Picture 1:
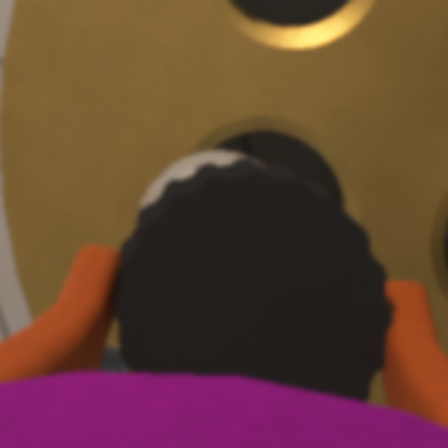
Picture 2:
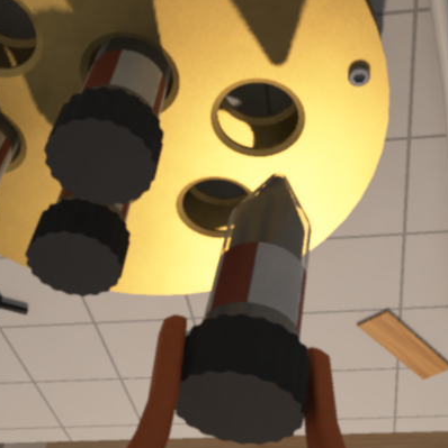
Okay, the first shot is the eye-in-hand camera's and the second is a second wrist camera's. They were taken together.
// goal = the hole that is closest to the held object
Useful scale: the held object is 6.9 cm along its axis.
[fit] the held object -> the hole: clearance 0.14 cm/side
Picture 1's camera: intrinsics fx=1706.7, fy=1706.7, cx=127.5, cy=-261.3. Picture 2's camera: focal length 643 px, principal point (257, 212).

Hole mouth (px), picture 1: (264, 213)
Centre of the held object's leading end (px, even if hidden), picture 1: (209, 218)
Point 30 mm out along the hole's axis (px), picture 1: (261, 248)
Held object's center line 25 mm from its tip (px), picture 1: (221, 245)
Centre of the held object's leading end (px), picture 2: (278, 180)
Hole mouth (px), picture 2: (257, 119)
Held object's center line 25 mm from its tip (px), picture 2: (266, 246)
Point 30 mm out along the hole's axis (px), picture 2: (254, 186)
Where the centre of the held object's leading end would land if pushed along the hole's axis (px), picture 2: (279, 131)
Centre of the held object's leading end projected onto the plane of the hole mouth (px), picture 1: (215, 194)
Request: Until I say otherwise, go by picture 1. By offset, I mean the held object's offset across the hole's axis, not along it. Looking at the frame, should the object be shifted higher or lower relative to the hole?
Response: Lower
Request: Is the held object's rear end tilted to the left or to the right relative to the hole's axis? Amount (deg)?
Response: 6° right
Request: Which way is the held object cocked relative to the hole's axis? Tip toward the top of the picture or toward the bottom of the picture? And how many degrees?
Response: 1° down
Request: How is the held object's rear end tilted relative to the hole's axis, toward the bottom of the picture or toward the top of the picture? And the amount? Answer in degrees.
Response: 1° up
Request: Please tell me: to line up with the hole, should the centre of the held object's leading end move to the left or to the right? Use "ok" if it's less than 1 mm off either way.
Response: Right
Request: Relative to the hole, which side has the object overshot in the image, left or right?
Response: Left
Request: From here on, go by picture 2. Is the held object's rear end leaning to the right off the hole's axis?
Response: No
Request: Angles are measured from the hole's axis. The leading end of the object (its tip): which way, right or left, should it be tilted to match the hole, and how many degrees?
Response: Left, 6°
